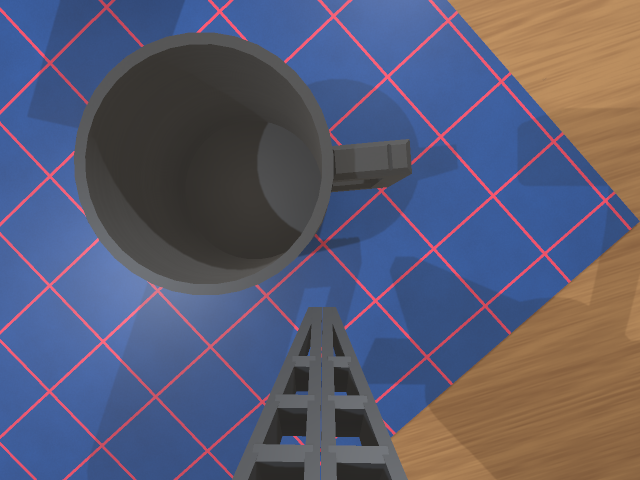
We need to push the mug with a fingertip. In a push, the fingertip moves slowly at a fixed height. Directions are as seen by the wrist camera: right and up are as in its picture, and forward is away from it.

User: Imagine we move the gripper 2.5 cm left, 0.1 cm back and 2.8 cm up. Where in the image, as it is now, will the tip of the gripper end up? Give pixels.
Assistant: (247, 231)

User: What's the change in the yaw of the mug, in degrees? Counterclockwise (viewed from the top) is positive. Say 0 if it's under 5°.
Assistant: -9

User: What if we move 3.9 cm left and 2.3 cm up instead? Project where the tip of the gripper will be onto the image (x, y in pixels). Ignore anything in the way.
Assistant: (207, 245)

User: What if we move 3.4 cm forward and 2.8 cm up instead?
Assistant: (321, 233)

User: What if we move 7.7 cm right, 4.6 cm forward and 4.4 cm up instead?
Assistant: (481, 201)

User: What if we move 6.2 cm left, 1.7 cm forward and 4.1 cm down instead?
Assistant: (161, 409)
